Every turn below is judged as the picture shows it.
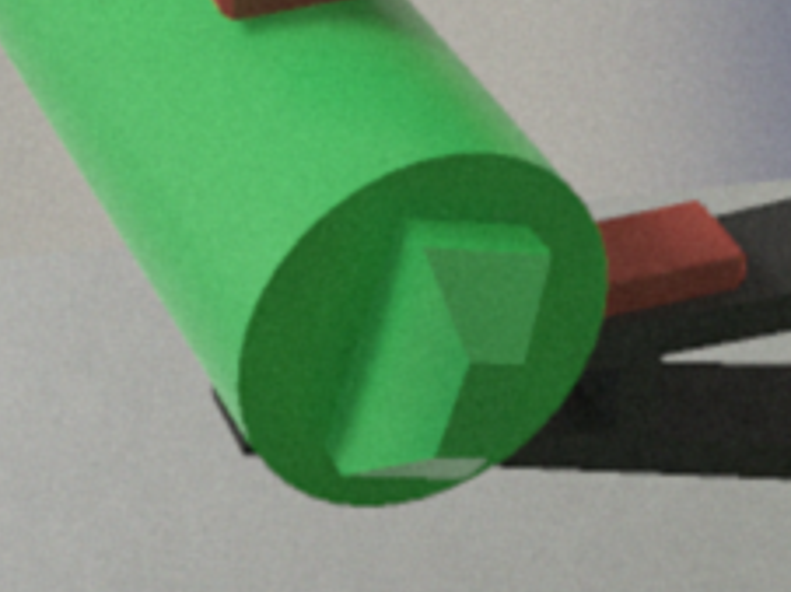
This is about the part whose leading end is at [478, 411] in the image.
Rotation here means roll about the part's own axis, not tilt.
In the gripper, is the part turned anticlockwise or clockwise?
Clockwise

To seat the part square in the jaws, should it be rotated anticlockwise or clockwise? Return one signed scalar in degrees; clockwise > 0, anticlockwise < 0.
-19
